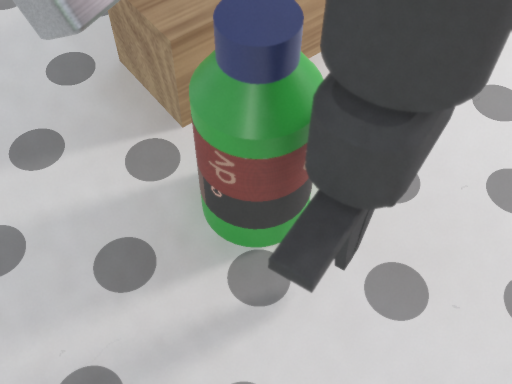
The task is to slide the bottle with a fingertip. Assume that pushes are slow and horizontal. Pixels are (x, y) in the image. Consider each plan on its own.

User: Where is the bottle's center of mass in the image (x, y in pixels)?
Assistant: (256, 138)

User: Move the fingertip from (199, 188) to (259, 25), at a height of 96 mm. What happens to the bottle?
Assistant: It starts to tip over.

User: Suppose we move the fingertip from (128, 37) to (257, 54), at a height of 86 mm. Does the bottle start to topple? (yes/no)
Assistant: yes
